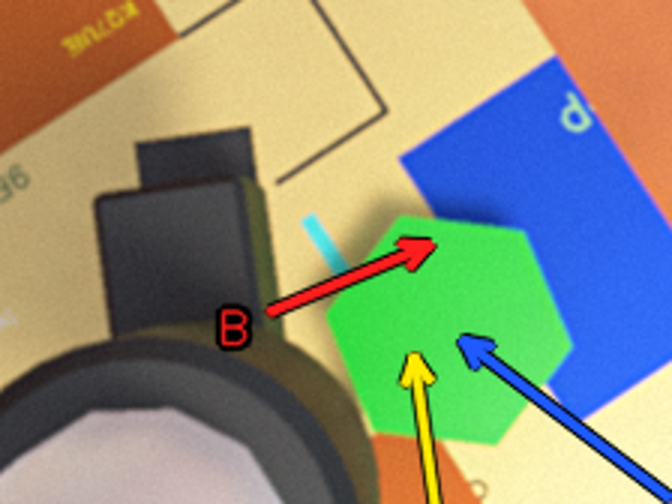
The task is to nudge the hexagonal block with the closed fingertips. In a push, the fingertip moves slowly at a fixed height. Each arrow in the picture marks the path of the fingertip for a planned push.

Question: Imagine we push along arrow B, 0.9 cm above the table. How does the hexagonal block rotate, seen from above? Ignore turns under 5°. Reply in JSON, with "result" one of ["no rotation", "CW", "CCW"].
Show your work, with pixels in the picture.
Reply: The push goes from [270, 311] to [428, 245].
In the picture, it goes mostly right.
The center of mass is at [448, 328].
The push's line passes above the center of mass.
Pushing right, above the center of mass, turns it clockwise.
Answer: {"result": "CW"}
